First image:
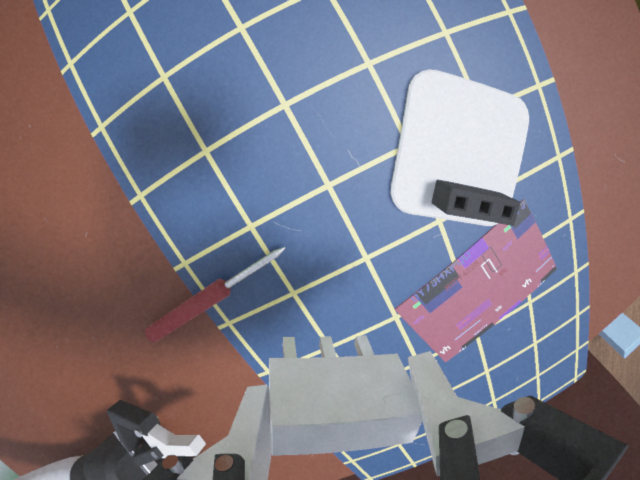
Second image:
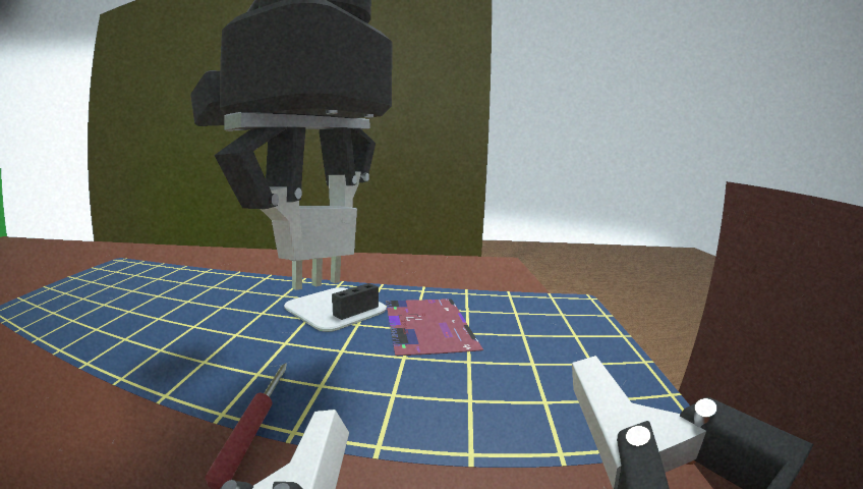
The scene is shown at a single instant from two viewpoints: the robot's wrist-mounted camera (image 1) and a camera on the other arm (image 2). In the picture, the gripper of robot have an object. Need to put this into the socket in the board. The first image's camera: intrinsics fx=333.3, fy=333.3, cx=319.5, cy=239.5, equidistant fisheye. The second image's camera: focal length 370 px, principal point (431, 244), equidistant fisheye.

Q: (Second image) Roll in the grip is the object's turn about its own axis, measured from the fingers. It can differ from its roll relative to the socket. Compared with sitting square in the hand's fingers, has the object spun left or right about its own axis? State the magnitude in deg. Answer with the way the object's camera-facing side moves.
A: 21° left

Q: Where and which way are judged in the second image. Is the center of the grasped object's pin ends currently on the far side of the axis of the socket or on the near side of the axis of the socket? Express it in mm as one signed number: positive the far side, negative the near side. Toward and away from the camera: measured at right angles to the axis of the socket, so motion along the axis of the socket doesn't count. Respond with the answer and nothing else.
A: -72.7

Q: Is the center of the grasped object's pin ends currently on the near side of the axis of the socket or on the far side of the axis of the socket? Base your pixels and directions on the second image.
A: near side

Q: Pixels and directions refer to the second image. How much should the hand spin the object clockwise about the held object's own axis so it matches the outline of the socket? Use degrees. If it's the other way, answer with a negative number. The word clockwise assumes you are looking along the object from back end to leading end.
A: +3

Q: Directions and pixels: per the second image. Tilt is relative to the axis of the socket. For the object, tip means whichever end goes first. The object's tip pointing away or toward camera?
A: toward

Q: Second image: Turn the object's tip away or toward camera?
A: away

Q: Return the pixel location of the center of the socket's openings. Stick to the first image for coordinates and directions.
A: (485, 207)

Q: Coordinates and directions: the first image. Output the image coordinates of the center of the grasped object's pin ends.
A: (325, 340)

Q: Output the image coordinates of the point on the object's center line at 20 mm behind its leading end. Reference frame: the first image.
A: (335, 384)

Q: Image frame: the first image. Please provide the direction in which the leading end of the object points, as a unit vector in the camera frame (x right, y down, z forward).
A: [-0.14, -0.36, 0.92]

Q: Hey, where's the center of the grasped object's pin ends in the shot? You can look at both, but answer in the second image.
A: (316, 285)

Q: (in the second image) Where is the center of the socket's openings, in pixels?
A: (355, 290)

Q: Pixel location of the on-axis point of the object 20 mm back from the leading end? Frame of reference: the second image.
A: (318, 245)

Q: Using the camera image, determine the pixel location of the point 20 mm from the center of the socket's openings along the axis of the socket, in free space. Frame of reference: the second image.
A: (354, 263)

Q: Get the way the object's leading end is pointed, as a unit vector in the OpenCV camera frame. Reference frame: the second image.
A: [-0.09, 0.98, 0.15]

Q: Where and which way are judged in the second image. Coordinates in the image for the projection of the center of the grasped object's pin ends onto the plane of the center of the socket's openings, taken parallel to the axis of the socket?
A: (320, 338)

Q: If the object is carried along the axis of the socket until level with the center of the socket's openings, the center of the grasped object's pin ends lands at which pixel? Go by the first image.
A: (320, 294)
